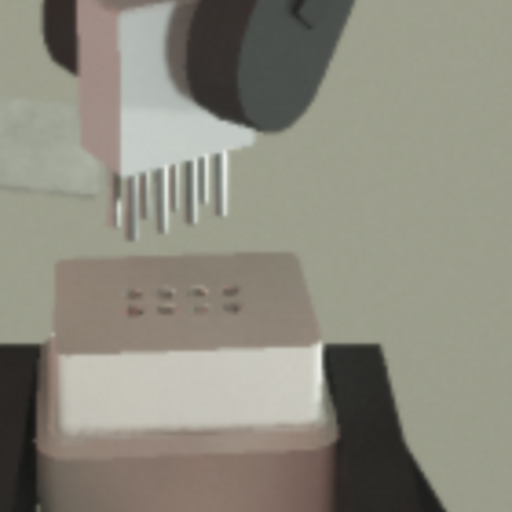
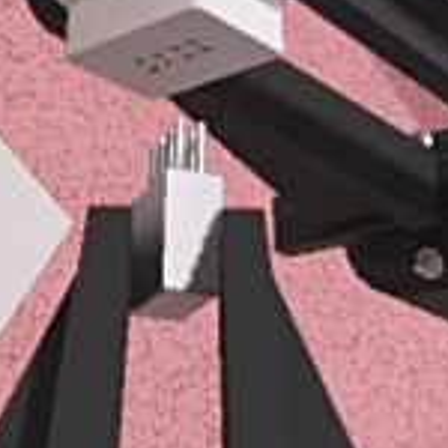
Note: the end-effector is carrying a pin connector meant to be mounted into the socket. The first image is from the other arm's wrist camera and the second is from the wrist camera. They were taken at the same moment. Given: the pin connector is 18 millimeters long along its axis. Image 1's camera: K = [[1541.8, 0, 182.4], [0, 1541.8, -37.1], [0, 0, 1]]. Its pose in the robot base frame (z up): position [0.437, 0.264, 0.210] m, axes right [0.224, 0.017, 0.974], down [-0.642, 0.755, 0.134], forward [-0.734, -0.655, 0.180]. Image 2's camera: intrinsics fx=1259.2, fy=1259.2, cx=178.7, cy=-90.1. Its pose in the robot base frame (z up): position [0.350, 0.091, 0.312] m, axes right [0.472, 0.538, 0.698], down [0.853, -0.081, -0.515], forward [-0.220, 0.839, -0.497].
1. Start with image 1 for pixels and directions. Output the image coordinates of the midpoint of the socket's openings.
[182, 300]
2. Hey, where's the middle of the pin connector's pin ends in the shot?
[167, 219]
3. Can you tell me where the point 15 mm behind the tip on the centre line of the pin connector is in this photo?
[166, 29]
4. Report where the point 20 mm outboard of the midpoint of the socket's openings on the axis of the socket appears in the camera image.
[182, 58]
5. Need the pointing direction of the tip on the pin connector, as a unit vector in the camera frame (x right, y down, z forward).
[0.00, 0.96, 0.29]
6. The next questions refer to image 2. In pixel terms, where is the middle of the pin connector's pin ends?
[177, 136]
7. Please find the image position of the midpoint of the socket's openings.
[172, 56]
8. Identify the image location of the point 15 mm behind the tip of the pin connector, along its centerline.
[173, 275]
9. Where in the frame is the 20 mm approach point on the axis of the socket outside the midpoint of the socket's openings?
[168, 236]
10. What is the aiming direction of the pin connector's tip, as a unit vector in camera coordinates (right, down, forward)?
[0.02, -0.84, 0.54]
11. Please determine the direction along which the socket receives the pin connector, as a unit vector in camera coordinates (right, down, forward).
[0.02, -0.84, 0.54]
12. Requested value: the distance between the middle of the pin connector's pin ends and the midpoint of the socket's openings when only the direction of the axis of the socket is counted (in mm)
8.2 mm
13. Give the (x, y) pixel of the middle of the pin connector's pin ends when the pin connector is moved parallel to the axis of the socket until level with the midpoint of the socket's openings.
[178, 67]
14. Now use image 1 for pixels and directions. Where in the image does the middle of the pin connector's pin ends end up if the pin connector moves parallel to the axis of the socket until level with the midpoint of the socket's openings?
[168, 317]
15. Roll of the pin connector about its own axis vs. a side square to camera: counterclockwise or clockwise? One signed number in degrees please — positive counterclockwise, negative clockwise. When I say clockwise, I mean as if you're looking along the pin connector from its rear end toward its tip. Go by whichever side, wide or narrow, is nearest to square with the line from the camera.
+31
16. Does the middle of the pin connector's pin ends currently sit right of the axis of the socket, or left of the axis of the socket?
left
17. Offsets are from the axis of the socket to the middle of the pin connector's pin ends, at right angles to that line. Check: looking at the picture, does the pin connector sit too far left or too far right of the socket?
Too far left
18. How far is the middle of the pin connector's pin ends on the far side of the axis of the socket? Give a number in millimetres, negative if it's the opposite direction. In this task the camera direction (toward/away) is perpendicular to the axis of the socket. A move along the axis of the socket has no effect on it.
-2.5
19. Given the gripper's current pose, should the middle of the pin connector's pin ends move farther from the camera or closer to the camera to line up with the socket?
farther
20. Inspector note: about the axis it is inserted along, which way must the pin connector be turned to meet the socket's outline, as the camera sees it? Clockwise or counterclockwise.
clockwise
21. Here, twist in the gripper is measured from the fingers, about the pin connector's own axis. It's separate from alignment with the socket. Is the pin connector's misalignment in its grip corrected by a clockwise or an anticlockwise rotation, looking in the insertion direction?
Anticlockwise
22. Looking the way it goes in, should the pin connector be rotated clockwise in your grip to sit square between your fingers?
No
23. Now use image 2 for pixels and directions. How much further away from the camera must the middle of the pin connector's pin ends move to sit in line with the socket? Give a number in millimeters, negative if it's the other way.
-2.7
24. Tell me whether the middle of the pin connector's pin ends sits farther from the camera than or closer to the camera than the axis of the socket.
farther
